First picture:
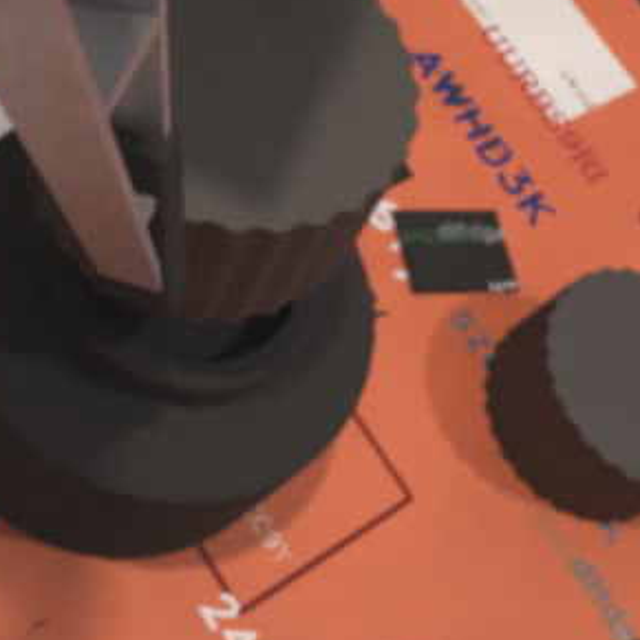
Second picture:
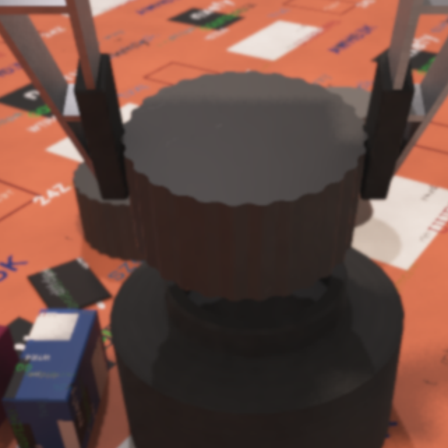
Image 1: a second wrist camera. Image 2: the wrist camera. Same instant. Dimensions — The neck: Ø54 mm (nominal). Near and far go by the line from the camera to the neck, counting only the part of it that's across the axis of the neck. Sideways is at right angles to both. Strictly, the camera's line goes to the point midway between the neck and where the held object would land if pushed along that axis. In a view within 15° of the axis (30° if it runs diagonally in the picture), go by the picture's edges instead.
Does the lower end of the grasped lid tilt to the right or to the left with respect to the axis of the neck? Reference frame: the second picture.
Left
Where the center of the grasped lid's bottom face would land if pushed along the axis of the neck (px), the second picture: (246, 284)
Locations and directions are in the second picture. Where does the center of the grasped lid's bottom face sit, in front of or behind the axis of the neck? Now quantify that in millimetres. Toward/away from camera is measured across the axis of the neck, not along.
6 mm in front
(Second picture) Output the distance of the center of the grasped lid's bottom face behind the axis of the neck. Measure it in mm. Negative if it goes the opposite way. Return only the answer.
-6
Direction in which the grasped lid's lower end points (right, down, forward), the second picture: [0.00, 0.68, 0.73]
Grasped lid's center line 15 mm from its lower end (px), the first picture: (217, 117)
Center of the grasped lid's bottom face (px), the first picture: (199, 170)
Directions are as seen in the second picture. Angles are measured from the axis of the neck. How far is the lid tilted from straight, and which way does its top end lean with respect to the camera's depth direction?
6 degrees, top end toward the camera
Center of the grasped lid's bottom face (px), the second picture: (244, 223)
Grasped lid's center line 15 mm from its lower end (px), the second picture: (244, 177)
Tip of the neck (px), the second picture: (255, 271)
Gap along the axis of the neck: 20 mm
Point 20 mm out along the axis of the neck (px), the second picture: (254, 212)
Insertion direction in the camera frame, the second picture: [0.03, 0.76, 0.65]
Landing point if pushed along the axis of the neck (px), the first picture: (165, 227)
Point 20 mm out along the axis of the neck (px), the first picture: (223, 199)
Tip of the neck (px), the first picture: (189, 253)
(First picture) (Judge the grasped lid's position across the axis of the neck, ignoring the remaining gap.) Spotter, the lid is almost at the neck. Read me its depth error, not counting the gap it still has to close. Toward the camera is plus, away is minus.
-2 mm
